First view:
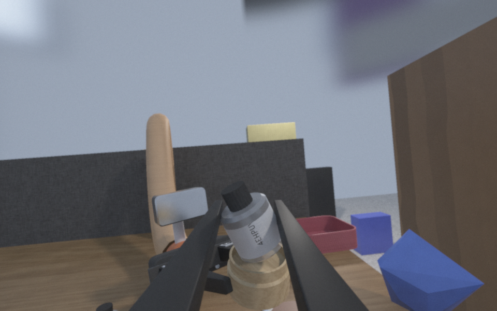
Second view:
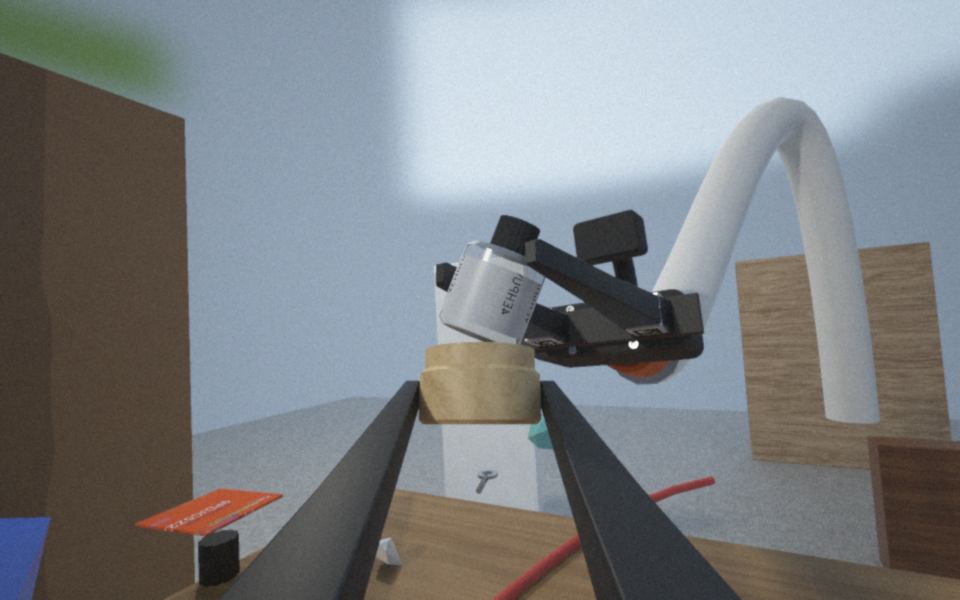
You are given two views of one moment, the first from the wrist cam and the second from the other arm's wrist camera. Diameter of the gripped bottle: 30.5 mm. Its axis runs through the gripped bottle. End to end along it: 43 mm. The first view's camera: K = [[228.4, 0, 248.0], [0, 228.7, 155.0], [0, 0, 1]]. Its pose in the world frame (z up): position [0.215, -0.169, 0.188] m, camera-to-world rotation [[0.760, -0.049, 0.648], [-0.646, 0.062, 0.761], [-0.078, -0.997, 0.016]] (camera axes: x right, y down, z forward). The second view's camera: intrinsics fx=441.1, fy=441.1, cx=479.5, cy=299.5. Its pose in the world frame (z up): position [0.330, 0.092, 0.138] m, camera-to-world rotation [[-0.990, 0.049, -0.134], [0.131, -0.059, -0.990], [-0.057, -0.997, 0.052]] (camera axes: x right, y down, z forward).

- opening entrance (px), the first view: [258, 252]
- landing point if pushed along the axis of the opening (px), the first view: [263, 255]
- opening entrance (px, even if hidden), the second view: [480, 351]
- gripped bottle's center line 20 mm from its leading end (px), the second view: [497, 283]
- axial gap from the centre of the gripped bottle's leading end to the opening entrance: 6 mm
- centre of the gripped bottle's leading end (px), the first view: [263, 246]
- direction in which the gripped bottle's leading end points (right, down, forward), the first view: [0.44, 0.88, 0.18]
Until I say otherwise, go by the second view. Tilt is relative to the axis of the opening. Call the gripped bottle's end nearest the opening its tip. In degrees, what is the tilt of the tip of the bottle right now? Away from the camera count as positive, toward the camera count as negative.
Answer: +15°
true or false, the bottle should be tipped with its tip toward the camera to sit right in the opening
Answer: true
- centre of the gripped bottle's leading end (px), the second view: [476, 336]
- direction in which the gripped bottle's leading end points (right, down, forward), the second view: [-0.36, 0.93, -0.01]
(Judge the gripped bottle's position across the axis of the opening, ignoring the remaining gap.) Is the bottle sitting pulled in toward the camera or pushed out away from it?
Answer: Pushed out away from the camera, 3 mm.
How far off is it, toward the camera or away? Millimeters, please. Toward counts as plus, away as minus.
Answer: -3 mm
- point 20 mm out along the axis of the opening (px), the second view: [480, 295]
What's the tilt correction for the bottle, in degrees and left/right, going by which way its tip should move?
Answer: 21° right
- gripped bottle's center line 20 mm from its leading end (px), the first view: [249, 219]
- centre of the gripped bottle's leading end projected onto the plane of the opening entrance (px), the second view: [476, 352]
